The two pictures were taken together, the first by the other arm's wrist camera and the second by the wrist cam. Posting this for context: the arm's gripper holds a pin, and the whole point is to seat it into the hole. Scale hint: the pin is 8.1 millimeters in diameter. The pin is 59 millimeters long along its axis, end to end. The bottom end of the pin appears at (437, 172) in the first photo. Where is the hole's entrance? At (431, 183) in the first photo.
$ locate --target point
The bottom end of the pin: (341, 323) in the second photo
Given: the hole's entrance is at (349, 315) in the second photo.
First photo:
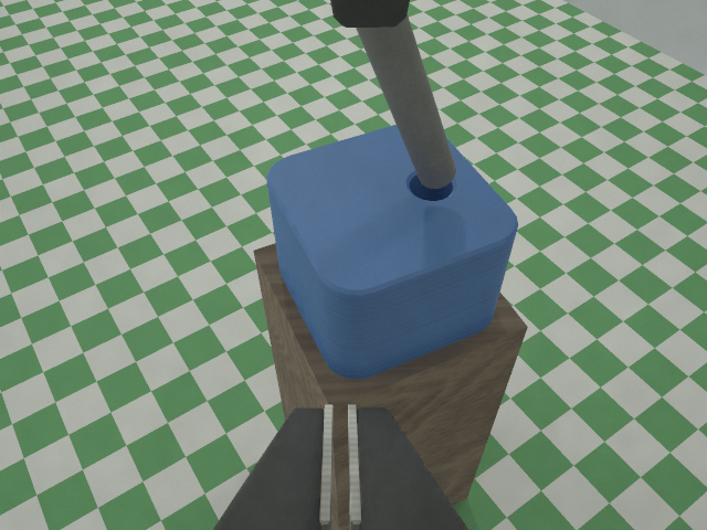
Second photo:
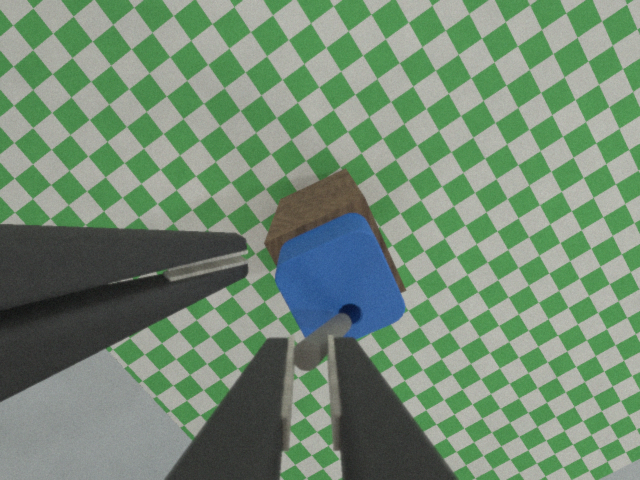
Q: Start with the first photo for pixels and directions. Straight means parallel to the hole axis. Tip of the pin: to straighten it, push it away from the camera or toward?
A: Toward
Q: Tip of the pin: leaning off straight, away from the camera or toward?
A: Away
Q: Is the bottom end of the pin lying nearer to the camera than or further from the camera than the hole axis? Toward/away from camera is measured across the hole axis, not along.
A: Nearer
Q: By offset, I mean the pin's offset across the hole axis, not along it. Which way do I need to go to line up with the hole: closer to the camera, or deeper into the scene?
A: Deeper into the scene.
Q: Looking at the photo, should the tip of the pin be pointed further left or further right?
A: It should be pointed further left.
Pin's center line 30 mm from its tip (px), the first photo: (401, 75)
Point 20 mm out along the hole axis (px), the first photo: (440, 107)
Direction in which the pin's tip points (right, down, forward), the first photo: [0.32, 0.43, 0.85]
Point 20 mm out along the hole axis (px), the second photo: (354, 339)
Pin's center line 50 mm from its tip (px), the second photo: (313, 348)
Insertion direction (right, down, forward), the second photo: [-0.02, -0.28, 0.96]
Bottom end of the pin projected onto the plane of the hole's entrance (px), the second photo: (340, 316)
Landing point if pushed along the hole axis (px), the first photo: (434, 195)
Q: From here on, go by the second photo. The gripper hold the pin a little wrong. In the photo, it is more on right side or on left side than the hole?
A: Left side
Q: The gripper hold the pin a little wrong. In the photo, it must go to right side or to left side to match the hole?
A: Right side
